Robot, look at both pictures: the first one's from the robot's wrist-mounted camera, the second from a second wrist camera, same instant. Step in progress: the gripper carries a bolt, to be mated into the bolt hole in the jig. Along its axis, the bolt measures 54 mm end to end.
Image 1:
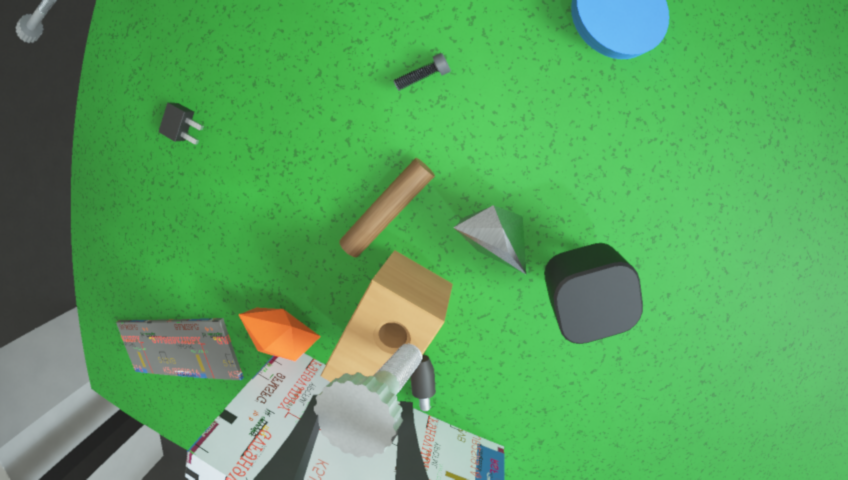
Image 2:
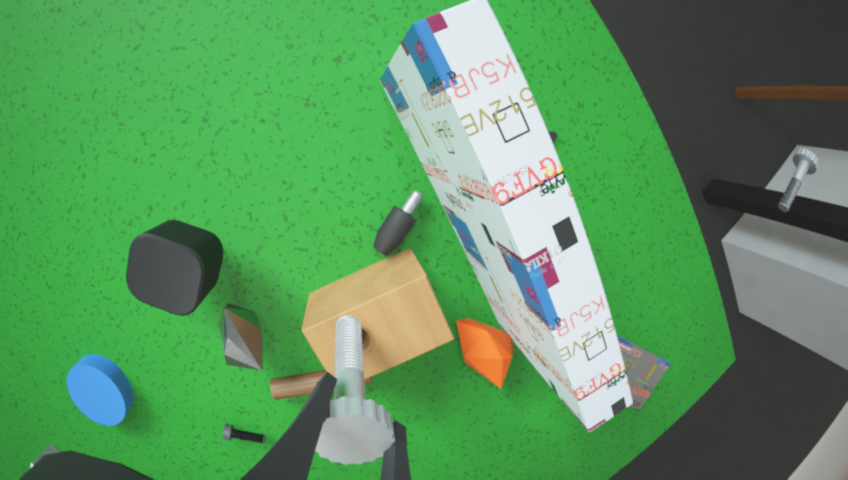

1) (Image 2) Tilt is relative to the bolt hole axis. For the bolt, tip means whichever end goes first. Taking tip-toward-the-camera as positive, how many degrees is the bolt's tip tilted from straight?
12 degrees
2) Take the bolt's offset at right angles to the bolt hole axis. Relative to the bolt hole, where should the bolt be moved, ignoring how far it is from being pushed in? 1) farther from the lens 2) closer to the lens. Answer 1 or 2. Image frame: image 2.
1
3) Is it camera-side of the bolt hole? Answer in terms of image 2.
Yes.
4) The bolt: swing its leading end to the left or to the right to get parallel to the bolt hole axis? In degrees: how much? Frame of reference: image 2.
left, 1°
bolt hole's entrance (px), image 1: [391, 337]
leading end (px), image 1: [409, 355]
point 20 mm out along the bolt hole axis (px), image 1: [379, 364]
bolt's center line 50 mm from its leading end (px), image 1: [359, 414]
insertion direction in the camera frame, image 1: [0.15, -0.26, 0.96]
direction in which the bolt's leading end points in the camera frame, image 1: [0.25, -0.08, 0.97]
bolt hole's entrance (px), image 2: [356, 342]
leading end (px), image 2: [348, 325]
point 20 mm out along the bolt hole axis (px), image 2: [358, 368]
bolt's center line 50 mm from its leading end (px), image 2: [351, 429]
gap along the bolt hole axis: 3.1 mm
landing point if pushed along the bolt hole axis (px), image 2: [348, 322]
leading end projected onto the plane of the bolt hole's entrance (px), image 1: [411, 351]
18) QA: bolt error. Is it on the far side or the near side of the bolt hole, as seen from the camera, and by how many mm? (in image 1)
Far side, 2.7 mm
